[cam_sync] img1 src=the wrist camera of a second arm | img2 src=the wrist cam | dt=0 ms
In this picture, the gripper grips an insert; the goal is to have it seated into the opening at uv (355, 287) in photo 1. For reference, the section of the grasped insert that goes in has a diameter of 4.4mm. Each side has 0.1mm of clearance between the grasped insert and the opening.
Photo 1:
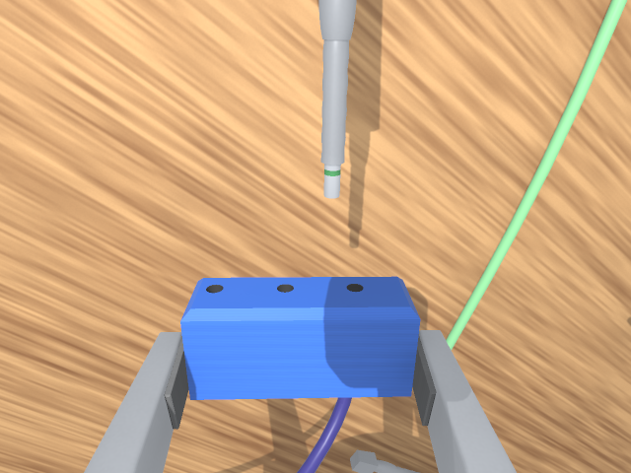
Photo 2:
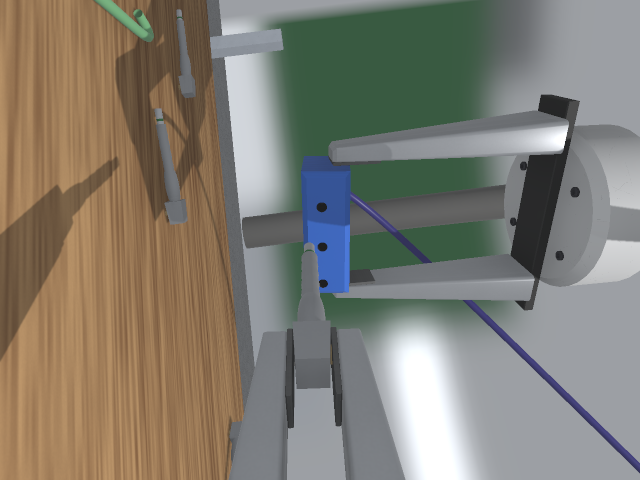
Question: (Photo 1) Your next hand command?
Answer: Tilt the insert's rear end 3 deg away from the camera, pivoting on its leading end. Shift the insert 8 mm right and 4 mm towards the camera. Then push it straight in.
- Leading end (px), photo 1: (331, 195)
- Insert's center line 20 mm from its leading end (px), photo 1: (333, 122)
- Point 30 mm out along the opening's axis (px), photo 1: (360, 187)
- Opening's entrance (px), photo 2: (321, 207)
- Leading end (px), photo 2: (309, 247)
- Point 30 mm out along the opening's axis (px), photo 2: (320, 235)
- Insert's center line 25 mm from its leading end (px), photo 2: (310, 278)
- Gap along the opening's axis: 26 mm
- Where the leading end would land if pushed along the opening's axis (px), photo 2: (311, 221)
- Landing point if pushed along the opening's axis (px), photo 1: (329, 279)
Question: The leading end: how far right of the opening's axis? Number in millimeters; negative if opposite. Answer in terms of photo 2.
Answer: -4
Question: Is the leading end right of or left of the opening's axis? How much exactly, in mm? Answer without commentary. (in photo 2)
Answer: 4 mm left
